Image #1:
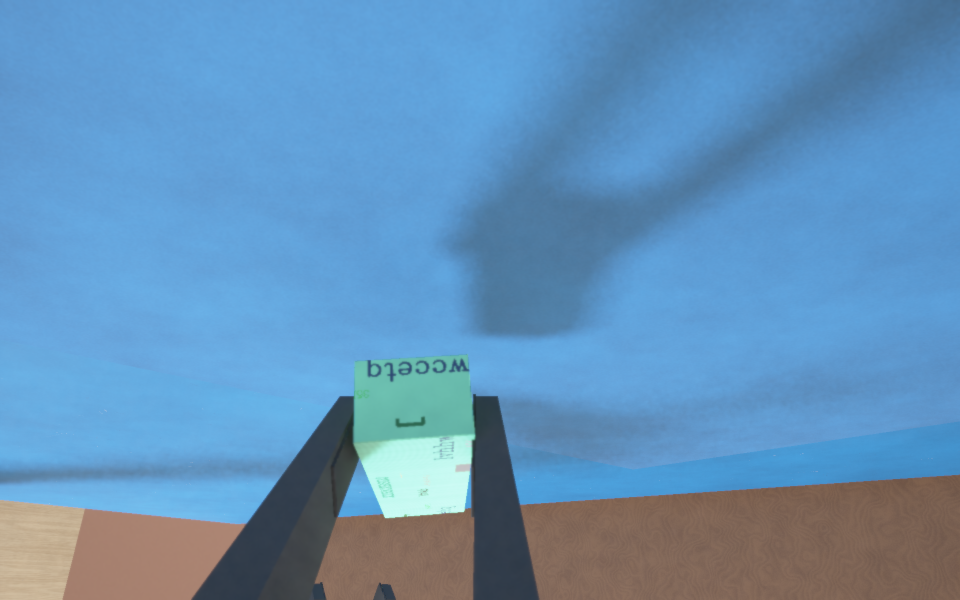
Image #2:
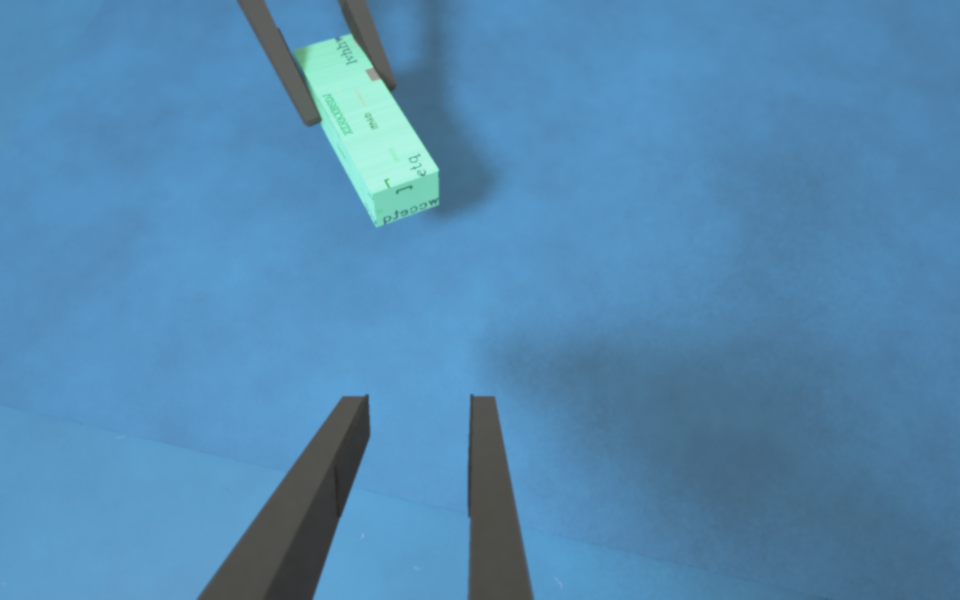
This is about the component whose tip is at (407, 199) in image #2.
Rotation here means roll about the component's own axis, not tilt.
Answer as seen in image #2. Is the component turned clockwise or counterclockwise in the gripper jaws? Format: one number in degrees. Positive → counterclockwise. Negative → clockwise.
-5

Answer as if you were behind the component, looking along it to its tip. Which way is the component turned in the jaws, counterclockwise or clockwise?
counterclockwise
